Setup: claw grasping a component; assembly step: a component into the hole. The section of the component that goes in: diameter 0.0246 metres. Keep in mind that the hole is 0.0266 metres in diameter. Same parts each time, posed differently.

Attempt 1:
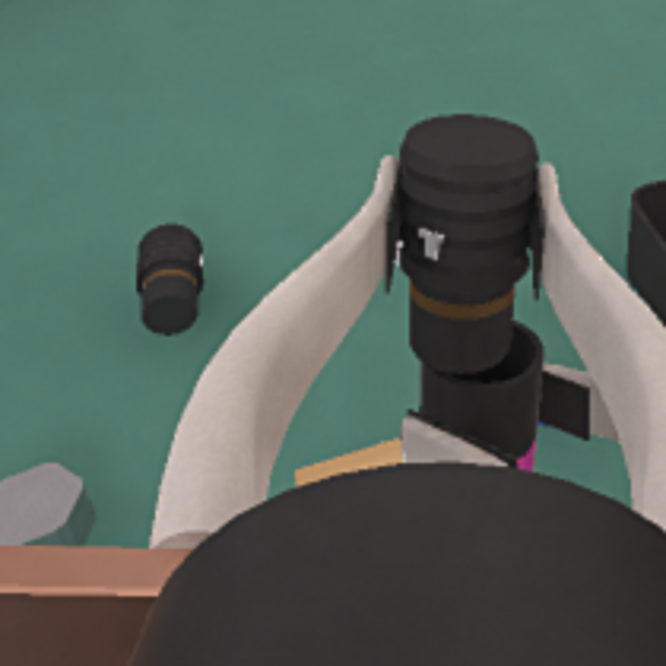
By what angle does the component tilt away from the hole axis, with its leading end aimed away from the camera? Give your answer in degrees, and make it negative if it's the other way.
0
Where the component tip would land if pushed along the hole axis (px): (458,362)
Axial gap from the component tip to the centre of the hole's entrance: 5.7 mm

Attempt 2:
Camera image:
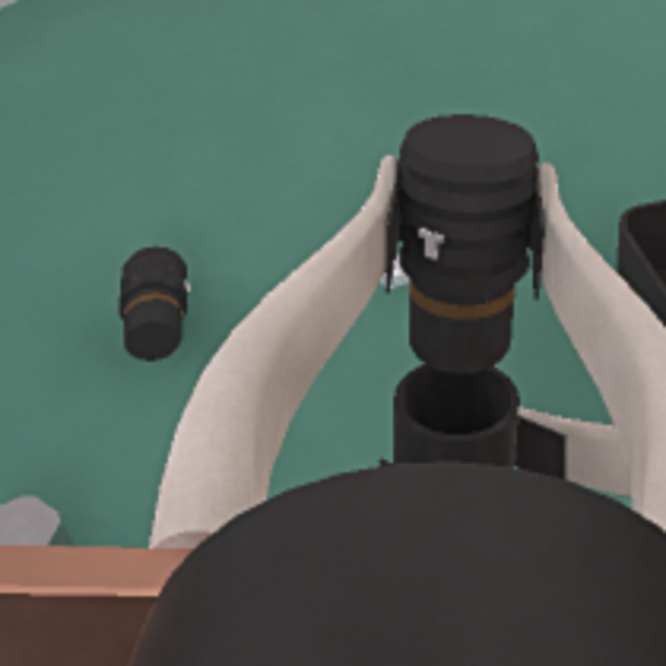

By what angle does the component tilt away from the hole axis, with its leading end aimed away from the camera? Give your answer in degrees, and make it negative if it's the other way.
0
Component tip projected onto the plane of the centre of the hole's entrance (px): (457,390)
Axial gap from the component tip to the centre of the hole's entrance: 14.3 mm

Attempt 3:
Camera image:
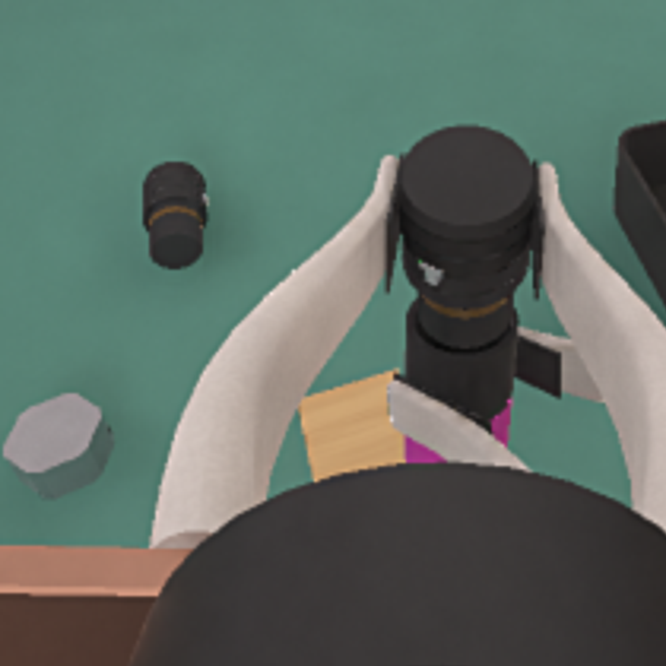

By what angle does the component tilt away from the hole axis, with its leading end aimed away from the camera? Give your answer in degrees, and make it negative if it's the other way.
17
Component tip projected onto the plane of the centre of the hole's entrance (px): (463,337)
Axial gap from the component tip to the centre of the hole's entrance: 10.2 mm

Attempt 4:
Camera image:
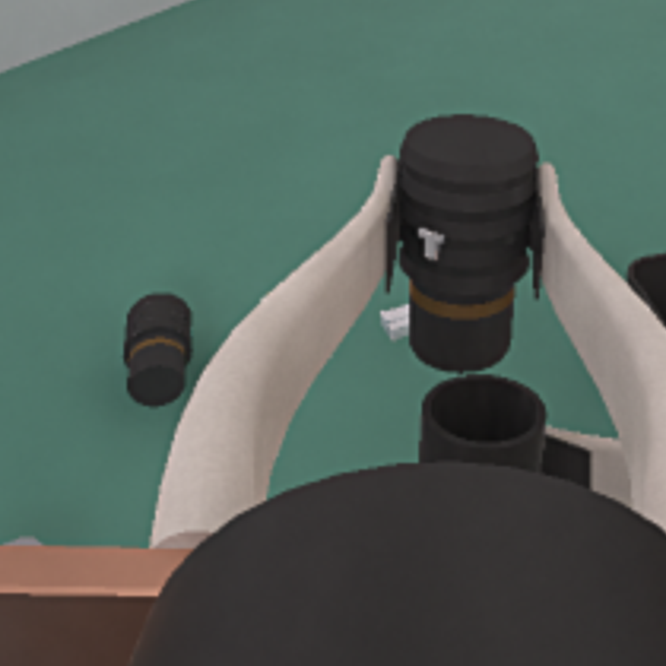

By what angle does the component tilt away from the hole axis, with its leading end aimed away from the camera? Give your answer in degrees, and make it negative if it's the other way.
6
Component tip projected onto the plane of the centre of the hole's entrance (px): (455,403)
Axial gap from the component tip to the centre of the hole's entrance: 16.9 mm
